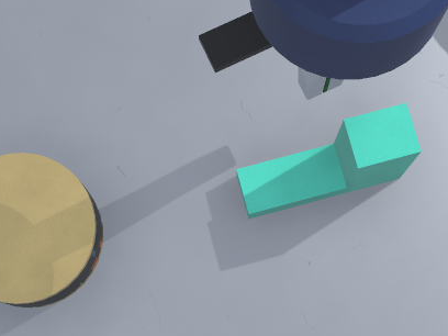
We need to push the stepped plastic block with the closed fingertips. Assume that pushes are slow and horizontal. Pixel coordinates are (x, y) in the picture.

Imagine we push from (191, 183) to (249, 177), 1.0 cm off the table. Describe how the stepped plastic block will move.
It slides along with almost no turn.
